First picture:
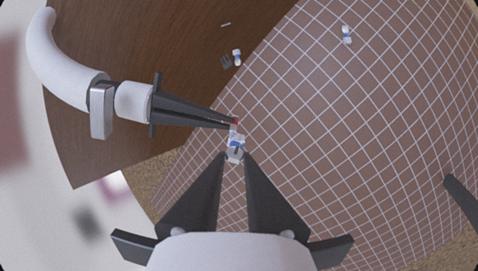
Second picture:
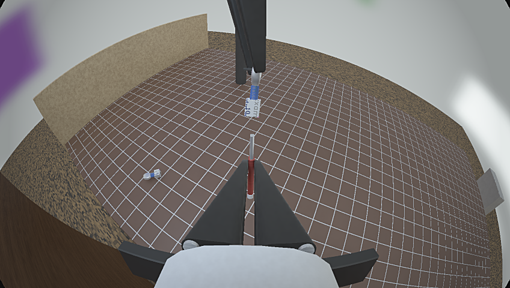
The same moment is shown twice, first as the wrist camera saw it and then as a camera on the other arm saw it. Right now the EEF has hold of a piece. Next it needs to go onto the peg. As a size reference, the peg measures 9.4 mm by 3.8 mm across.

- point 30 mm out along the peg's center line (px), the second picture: (253, 102)

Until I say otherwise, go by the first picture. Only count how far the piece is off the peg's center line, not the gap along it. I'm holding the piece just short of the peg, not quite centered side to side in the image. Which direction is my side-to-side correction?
Leftward.
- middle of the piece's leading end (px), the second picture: (251, 115)
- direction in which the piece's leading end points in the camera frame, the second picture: [-0.11, 0.94, 0.32]
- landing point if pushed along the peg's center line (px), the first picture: (237, 132)
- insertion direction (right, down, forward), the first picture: [0.03, -0.39, 0.92]
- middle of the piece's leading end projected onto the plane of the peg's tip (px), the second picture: (251, 133)
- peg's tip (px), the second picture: (252, 135)
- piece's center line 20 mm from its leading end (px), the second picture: (254, 93)

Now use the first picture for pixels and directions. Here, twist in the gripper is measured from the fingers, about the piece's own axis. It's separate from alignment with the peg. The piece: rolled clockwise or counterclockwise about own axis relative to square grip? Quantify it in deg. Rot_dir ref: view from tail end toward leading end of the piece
15 degrees clockwise

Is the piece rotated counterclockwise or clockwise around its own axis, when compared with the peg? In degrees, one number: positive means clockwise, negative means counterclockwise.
1

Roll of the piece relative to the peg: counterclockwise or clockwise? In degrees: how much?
1 degree clockwise
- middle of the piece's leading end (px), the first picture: (236, 137)

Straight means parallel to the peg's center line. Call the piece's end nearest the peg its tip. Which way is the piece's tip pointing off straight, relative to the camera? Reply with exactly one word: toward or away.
toward
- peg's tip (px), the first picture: (232, 131)
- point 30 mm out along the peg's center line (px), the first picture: (231, 141)
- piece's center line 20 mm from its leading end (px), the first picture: (235, 145)
